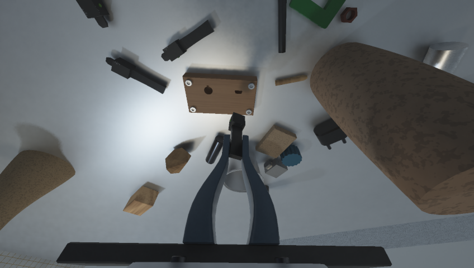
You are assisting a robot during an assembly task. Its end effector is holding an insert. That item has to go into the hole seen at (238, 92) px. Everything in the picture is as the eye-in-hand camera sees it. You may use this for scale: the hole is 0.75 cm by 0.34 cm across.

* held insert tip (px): (237, 114)
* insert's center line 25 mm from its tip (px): (236, 130)
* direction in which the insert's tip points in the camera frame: [0.00, -0.59, 0.81]
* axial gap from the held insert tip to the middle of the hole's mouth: 22.7 mm
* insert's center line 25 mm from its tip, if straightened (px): (236, 131)
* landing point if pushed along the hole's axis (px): (237, 101)

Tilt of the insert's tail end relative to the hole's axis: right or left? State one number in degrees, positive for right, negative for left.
0

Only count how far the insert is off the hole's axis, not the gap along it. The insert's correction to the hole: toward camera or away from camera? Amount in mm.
Toward camera, 11.0 mm.

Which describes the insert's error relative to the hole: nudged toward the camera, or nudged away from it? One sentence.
It's nudged away from the camera.

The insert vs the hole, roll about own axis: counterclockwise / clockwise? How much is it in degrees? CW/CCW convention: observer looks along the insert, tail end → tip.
Hard to tell from this view: probably between 37° clockwise and 1° counterclockwise. I'd look again from closer, or from another side.
